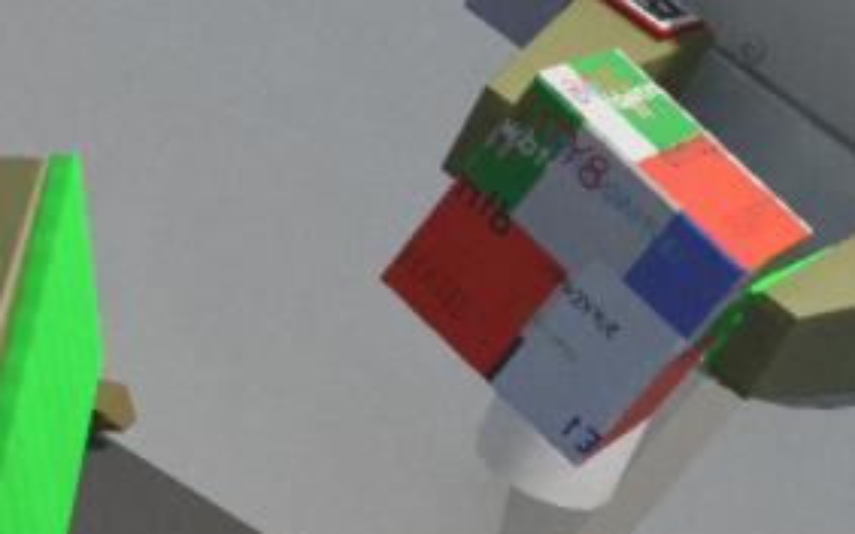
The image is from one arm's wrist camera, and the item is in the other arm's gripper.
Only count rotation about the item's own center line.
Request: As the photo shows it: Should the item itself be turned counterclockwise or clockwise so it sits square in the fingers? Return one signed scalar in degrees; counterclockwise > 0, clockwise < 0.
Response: 8

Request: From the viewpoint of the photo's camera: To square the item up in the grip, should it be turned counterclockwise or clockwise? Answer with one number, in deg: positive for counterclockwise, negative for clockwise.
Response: 8
